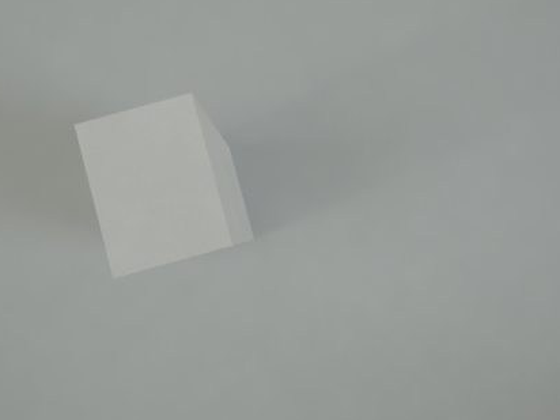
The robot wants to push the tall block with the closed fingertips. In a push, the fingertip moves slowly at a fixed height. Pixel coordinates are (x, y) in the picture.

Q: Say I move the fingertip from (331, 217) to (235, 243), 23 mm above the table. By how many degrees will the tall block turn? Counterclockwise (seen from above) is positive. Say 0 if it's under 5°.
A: -16
